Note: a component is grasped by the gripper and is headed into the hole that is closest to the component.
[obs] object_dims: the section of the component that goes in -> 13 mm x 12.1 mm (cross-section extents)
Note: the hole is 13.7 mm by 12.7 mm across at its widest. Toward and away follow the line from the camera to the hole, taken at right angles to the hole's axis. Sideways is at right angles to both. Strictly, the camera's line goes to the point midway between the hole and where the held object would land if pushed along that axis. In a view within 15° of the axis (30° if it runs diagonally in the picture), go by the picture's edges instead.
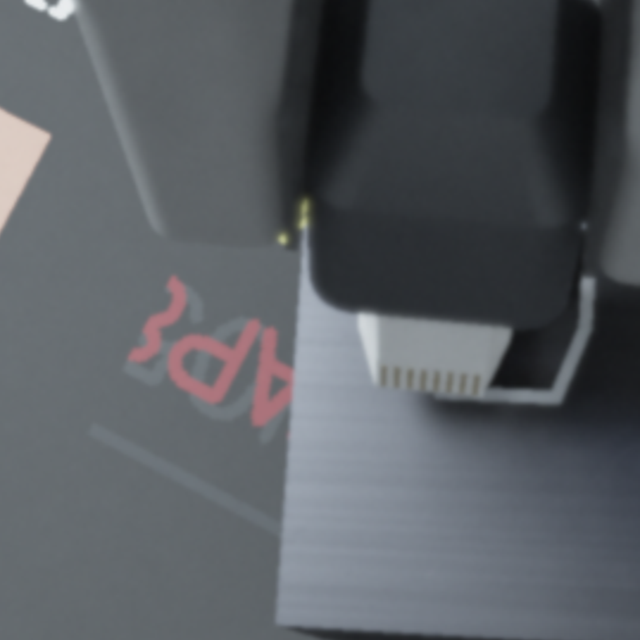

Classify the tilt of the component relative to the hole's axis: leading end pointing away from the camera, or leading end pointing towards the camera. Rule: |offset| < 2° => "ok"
Towards
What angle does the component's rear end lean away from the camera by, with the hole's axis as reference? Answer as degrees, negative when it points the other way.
9
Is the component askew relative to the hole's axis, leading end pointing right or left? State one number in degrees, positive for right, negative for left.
-15
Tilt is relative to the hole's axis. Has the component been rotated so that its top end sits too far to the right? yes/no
yes
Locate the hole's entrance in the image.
(503, 307)
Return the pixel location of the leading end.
(435, 319)
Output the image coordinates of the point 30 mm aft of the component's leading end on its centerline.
(455, 95)
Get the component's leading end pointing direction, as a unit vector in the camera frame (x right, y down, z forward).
[-0.05, 0.31, 0.95]
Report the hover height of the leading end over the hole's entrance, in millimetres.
3.6 mm
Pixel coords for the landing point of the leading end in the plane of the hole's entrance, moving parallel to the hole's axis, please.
(441, 330)
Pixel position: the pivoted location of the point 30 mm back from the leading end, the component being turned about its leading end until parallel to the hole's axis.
(371, 205)
